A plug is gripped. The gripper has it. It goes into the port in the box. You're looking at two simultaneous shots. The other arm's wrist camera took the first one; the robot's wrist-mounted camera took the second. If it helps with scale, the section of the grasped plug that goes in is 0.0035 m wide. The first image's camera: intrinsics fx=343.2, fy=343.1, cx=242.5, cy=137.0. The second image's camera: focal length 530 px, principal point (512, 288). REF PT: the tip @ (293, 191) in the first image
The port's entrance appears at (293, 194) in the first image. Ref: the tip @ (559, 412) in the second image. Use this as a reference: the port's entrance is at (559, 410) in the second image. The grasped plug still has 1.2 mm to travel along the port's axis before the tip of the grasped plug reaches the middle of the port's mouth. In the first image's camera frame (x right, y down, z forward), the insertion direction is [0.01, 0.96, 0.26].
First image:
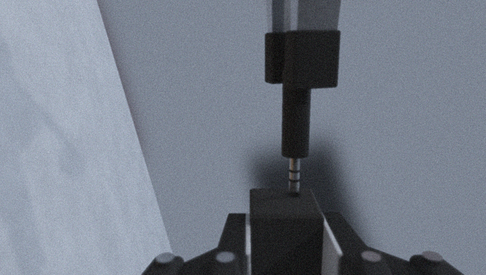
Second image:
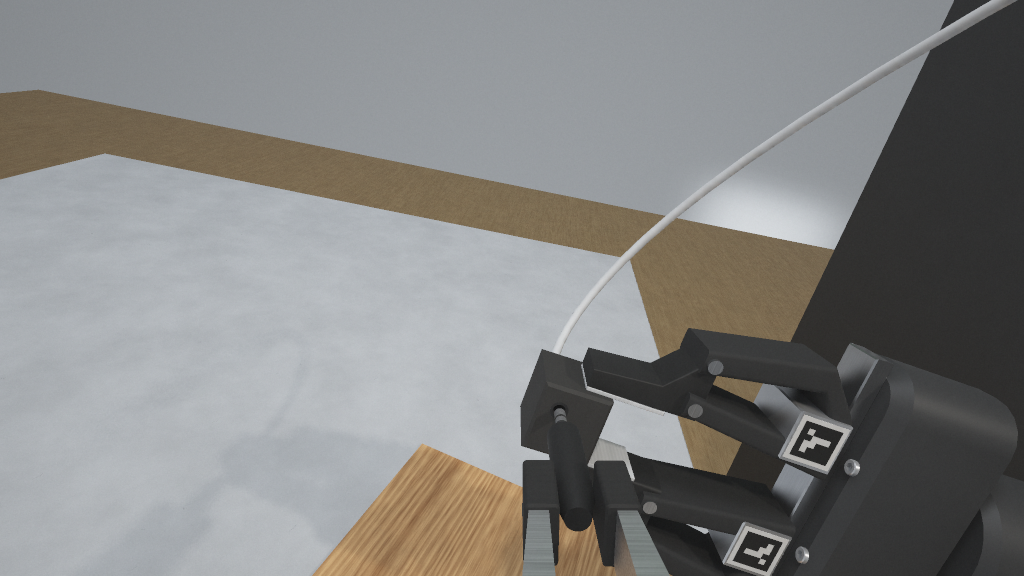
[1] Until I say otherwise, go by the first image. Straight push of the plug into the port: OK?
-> Yes. It's lined up and straight, so guide it straight in.
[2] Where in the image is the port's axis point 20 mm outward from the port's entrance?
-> (295, 141)
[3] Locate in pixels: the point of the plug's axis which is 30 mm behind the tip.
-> (296, 109)
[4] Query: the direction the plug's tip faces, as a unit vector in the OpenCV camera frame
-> [0.01, 0.96, 0.26]
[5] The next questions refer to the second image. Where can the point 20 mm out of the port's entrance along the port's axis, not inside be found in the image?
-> (565, 445)
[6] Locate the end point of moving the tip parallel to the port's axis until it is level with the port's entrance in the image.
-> (559, 410)
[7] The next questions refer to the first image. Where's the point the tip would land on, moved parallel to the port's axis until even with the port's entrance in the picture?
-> (293, 194)
